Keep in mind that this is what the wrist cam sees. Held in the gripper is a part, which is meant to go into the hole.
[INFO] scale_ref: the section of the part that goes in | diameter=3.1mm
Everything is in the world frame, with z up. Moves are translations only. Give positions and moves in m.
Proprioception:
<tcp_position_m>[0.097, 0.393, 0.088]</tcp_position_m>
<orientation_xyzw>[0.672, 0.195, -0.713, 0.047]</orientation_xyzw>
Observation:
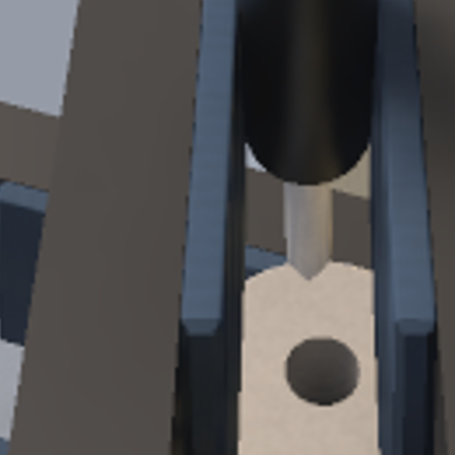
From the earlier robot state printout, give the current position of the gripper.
[0.097, 0.393, 0.088]
